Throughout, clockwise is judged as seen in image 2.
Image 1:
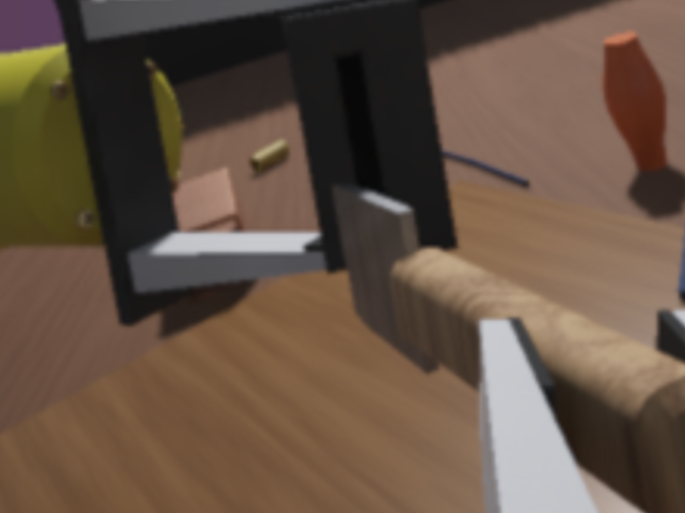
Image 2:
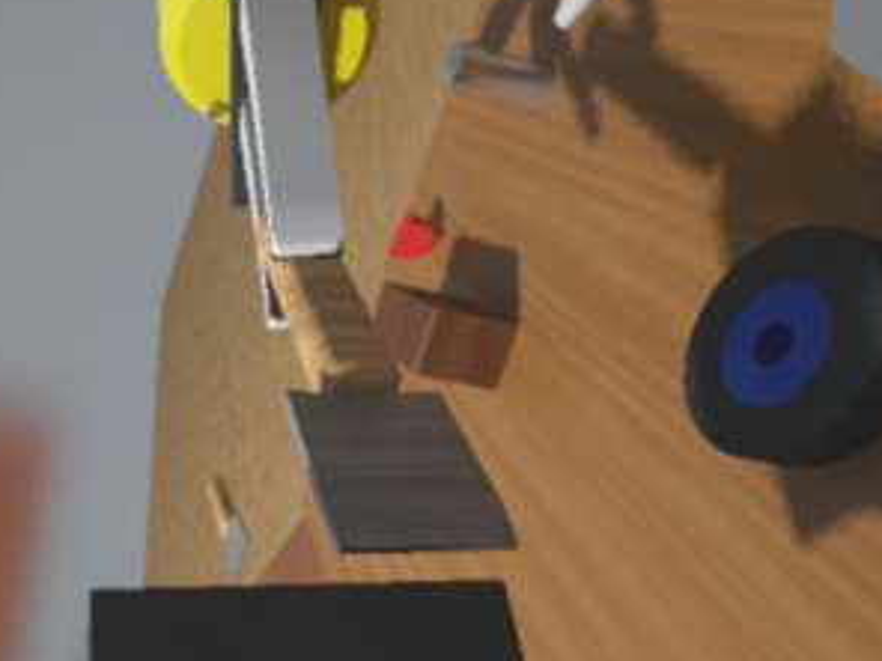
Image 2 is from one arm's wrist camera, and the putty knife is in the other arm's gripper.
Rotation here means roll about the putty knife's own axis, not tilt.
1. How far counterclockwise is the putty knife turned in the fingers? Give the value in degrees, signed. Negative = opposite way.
-10
